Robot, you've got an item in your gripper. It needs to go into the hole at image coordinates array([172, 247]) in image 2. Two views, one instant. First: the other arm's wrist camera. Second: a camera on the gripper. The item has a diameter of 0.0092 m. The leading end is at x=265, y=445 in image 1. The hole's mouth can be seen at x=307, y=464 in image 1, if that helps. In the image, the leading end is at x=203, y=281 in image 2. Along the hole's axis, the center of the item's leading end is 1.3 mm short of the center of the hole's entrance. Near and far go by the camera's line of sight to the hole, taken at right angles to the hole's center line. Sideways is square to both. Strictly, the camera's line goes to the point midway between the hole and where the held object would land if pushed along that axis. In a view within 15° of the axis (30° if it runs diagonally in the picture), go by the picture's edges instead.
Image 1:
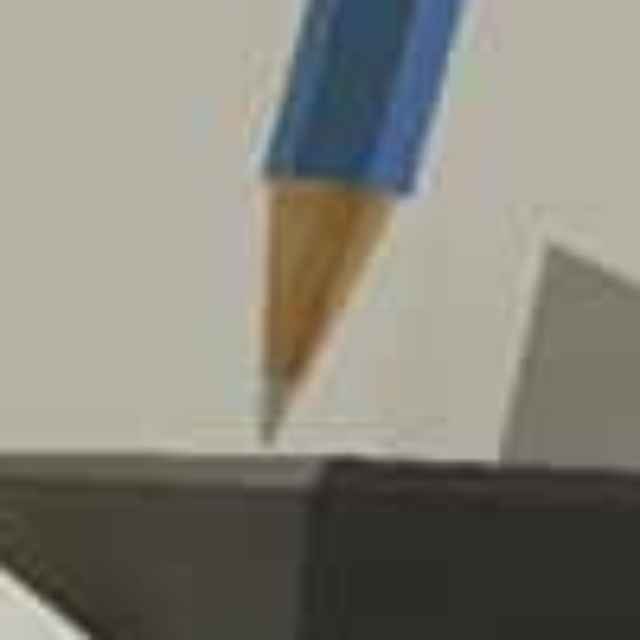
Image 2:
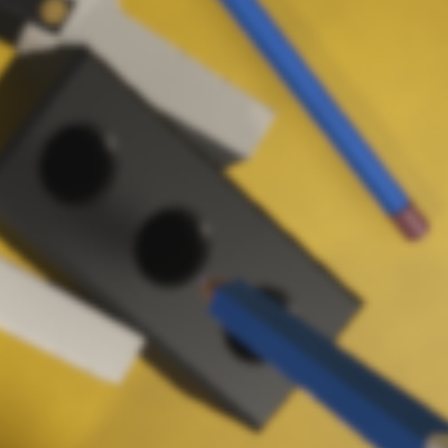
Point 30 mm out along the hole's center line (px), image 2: x=249, y=270
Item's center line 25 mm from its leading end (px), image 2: x=246, y=313
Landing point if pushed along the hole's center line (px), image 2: x=200, y=279
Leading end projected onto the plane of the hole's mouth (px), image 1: x=264, y=463
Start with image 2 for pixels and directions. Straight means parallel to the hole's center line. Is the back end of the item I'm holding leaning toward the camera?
Yes.
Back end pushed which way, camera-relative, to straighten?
Away from the camera.
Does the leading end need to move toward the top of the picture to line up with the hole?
Yes
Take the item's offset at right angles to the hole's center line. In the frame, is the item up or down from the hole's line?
It's down from the line in the frame.
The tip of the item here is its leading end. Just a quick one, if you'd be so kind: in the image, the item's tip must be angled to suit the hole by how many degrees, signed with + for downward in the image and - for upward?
+6°
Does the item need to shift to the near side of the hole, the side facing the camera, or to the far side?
near
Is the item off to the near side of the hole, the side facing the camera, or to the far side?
far
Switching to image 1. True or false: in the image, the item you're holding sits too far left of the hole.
True
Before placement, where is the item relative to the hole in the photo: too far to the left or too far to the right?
It's too far to the left.
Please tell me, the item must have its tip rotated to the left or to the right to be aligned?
To the right.
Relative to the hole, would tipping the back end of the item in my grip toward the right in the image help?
No
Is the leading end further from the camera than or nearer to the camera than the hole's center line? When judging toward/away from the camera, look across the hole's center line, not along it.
Further
